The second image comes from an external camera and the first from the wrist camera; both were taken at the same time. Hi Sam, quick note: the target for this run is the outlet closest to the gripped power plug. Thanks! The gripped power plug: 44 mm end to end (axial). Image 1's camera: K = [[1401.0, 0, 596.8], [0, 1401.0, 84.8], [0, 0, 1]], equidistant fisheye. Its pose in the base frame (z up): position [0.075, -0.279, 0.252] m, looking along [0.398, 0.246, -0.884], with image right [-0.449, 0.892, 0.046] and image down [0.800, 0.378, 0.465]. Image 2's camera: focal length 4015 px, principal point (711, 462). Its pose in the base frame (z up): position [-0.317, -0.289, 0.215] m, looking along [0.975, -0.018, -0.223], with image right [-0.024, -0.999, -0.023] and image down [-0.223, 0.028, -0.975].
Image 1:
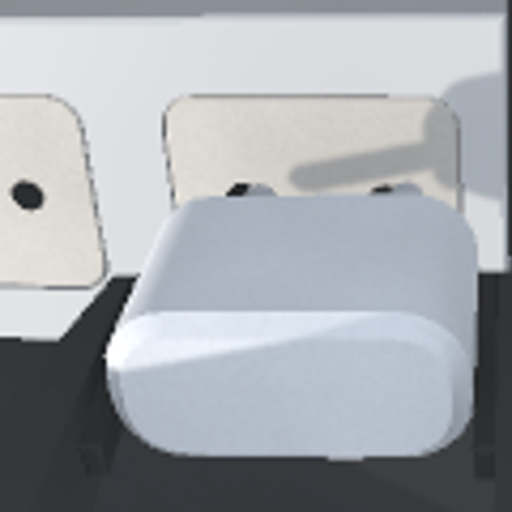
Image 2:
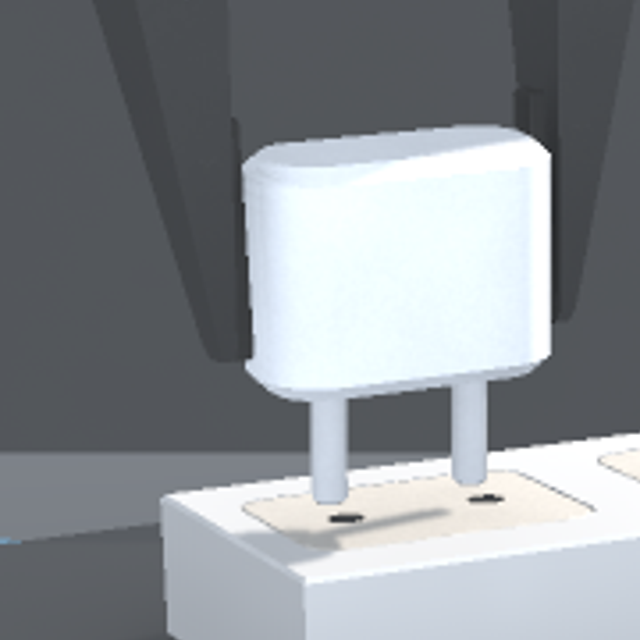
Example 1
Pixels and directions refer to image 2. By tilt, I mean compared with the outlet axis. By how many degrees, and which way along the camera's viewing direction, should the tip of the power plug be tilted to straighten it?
4° toward the camera

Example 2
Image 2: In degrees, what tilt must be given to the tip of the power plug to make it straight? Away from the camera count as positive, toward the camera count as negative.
-4°
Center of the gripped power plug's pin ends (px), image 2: (400, 491)
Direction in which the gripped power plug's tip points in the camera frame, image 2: [-0.01, 0.96, 0.29]
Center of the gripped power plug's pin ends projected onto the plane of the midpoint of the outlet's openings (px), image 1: (336, 183)
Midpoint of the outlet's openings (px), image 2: (416, 508)
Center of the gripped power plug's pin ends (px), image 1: (334, 196)
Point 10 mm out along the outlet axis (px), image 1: (304, 242)

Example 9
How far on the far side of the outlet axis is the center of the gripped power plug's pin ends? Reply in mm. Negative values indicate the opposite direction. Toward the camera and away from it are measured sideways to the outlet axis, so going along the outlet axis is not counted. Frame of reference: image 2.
-3.5

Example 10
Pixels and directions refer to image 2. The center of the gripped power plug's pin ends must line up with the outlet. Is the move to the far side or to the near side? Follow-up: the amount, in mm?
3.5 mm to the far side
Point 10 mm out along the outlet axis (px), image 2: (413, 431)
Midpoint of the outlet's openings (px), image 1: (314, 199)

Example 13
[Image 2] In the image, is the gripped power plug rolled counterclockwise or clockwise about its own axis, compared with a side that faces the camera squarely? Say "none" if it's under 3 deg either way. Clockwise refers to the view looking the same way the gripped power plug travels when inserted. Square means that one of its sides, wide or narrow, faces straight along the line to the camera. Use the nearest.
Counterclockwise
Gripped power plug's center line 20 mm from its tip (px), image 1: (313, 276)
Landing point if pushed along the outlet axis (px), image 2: (401, 515)
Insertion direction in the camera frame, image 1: [-0.05, -0.47, 0.88]
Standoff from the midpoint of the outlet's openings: 3.1 mm
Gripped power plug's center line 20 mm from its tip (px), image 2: (398, 336)

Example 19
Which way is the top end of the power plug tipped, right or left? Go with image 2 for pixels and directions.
It's tipped right.
